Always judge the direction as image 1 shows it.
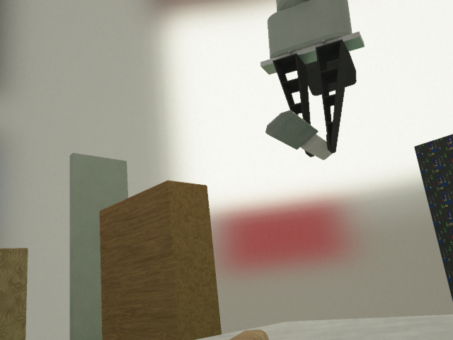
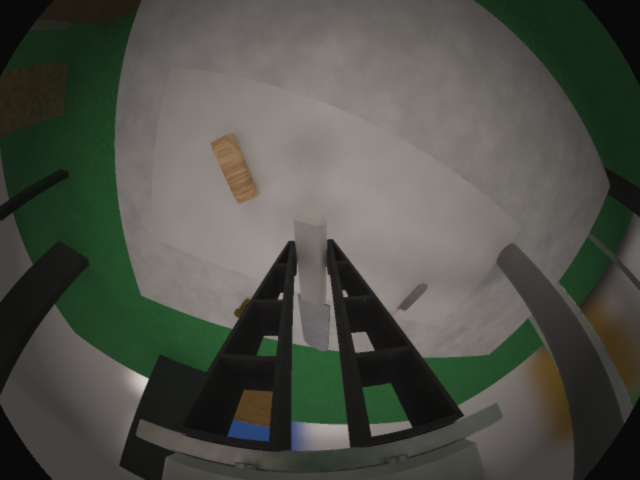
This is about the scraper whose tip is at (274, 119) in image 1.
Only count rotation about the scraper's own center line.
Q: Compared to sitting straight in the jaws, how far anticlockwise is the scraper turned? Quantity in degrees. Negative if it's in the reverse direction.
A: 30.2
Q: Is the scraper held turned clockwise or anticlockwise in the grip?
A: Anticlockwise
